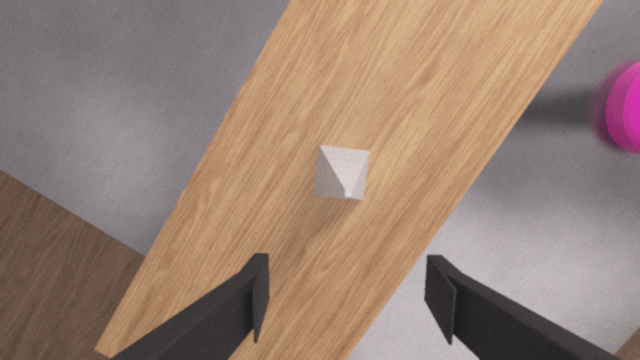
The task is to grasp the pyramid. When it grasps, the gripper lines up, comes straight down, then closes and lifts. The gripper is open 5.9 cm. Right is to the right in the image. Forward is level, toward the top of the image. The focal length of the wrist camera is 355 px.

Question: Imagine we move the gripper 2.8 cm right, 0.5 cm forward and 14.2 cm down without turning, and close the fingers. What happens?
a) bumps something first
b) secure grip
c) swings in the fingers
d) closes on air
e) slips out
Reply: b

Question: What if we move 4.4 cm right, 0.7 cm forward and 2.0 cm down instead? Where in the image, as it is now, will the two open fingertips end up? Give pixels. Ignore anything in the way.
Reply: (378, 240) and (516, 241)

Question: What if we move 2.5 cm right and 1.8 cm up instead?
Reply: (338, 300) and (518, 302)

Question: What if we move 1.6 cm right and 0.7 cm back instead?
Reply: (312, 292) and (467, 293)

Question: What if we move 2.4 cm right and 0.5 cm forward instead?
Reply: (334, 264) and (491, 265)
